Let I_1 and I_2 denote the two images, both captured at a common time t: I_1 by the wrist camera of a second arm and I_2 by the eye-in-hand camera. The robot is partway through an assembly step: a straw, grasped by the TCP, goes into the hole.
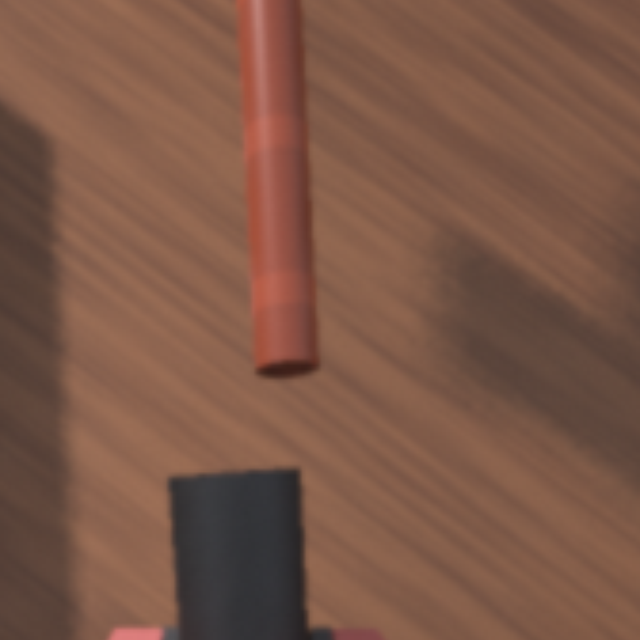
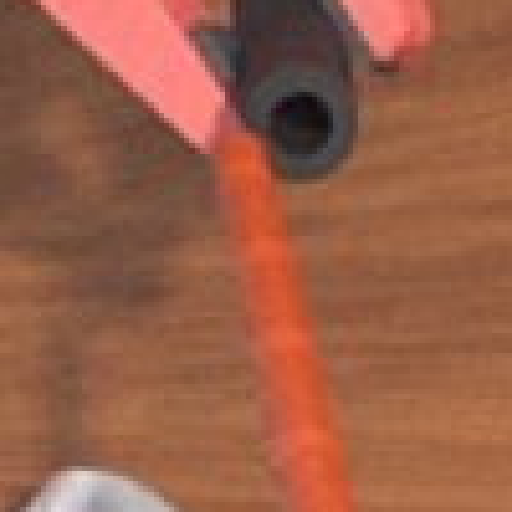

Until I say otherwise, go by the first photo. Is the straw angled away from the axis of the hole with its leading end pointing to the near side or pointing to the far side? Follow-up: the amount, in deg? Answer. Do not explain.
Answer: near side, 12.3 degrees
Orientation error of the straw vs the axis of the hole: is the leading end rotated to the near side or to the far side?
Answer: near side
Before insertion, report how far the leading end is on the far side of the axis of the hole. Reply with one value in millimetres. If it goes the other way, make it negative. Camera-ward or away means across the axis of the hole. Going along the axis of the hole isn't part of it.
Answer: -4
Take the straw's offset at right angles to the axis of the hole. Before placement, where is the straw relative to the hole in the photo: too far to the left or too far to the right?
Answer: It's too far to the right.
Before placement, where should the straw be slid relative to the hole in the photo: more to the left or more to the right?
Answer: It should be slid more to the left.
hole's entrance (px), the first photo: [234, 472]
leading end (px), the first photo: [287, 369]
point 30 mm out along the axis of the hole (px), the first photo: [213, 116]
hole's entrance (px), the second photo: [300, 124]
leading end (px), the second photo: [238, 158]
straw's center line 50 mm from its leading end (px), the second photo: [315, 499]
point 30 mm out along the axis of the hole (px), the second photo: [308, 250]
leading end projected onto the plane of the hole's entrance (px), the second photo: [239, 126]
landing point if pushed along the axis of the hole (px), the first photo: [291, 468]
